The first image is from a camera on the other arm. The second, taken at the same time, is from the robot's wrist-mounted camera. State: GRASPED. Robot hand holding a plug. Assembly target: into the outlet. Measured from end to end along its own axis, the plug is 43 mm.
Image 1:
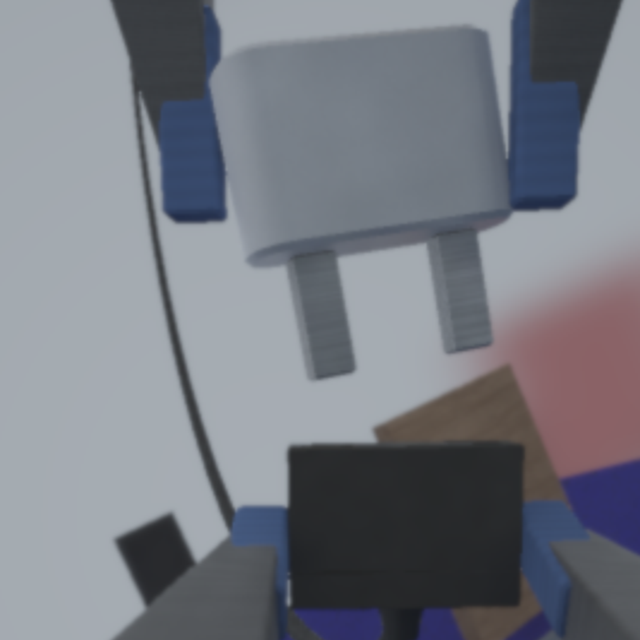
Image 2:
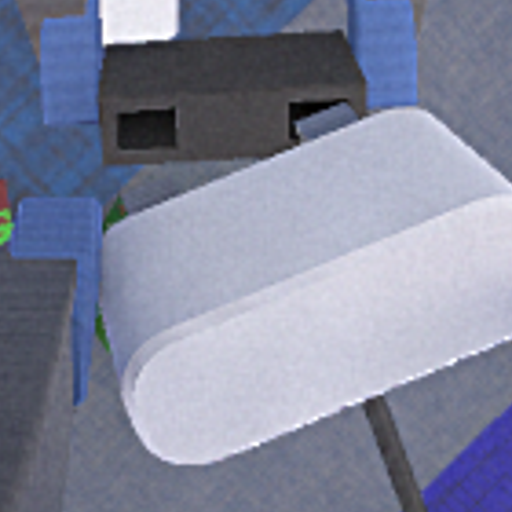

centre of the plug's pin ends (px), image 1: (402, 363)
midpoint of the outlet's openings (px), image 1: (401, 443)
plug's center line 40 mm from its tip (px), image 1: (353, 74)
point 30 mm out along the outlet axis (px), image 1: (401, 232)
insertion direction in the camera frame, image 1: [0.02, 0.99, 0.16]
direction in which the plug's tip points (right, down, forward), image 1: [0.19, 0.97, 0.16]
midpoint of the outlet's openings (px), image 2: (233, 126)
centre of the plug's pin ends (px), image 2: (237, 161)
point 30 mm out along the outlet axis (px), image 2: (247, 227)
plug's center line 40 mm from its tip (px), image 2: (339, 324)
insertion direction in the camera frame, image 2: [0.02, -0.39, 0.92]
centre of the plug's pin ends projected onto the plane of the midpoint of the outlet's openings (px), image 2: (232, 127)
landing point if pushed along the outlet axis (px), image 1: (402, 443)

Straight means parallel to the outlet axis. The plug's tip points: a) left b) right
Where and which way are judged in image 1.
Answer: b

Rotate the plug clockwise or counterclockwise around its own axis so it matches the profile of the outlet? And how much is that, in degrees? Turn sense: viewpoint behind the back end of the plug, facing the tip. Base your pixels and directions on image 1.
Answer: clockwise, 17 degrees

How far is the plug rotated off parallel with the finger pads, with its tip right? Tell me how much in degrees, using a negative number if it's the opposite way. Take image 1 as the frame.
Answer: 10

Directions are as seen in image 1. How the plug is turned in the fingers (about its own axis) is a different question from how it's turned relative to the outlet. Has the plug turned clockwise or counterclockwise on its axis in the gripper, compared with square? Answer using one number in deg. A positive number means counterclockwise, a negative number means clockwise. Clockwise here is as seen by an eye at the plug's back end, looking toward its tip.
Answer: 21

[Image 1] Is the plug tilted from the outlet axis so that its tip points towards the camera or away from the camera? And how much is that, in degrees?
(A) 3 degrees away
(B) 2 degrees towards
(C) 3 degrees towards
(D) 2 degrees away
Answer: D

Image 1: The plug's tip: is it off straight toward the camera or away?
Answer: Away, by 2°.
